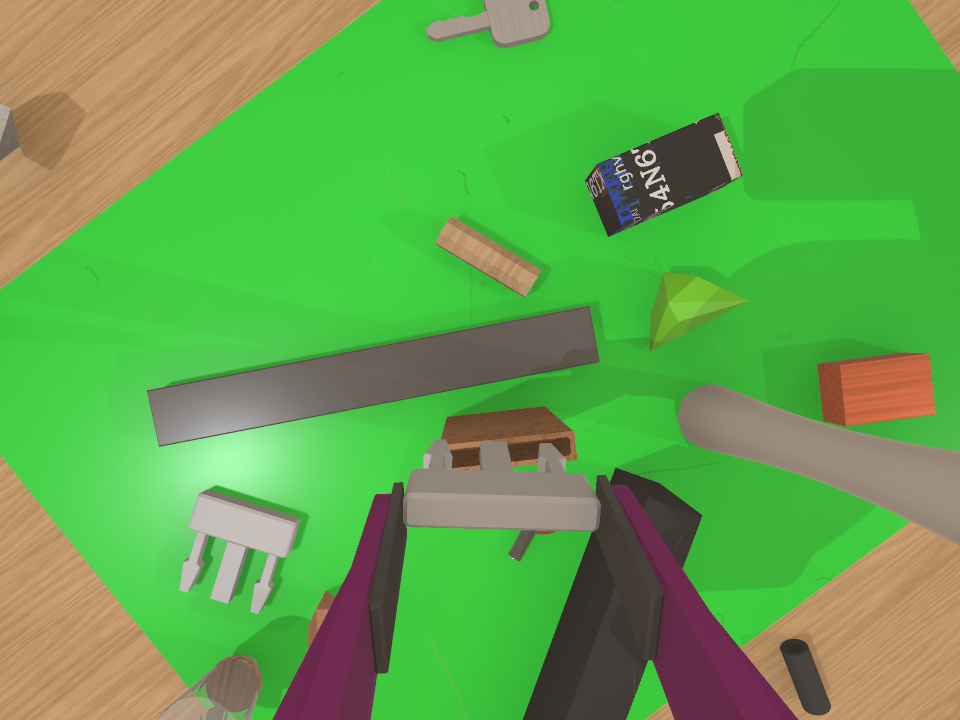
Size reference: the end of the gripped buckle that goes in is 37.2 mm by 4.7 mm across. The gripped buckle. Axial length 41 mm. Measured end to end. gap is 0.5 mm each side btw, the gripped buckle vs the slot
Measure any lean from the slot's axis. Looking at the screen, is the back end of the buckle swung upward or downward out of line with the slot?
downward
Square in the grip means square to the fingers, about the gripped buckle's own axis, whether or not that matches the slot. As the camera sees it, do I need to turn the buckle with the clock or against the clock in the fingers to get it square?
against
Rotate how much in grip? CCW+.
+3.8°
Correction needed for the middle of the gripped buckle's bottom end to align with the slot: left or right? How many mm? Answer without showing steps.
Right, 5.0 mm
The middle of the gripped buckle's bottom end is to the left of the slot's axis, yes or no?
Yes
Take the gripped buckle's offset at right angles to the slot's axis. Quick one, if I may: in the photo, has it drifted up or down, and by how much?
Up, 3.3 mm
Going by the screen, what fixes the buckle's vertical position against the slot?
Bring it lower
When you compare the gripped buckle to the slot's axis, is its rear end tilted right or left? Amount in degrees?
Right, 0.2 degrees
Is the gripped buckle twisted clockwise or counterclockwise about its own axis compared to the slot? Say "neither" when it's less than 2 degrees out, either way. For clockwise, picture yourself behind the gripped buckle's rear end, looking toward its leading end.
Clockwise
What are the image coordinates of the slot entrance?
(507, 452)
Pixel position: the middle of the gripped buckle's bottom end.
(492, 449)
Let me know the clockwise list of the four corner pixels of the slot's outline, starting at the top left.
(443, 450), (569, 436), (571, 455), (445, 469)
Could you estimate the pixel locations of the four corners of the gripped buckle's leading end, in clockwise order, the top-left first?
(433, 439), (552, 443), (551, 458), (433, 455)
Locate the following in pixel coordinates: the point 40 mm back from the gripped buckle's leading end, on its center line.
(502, 513)
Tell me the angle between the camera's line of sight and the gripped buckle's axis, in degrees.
19.4 degrees
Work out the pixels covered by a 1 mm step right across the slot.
3.3
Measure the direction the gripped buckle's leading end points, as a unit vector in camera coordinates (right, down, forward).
[-0.02, -0.17, 0.99]
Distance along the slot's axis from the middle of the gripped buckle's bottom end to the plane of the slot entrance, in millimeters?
Hard to tell from nearly end-on: probably 4 to 21 mm. A look from the side would settle it.
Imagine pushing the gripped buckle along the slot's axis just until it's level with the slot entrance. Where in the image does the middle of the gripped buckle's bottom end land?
(491, 441)
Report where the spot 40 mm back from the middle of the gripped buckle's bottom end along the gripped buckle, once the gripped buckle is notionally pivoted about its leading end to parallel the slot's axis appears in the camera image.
(501, 489)
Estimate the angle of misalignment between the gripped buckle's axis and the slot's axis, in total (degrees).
7.5 degrees
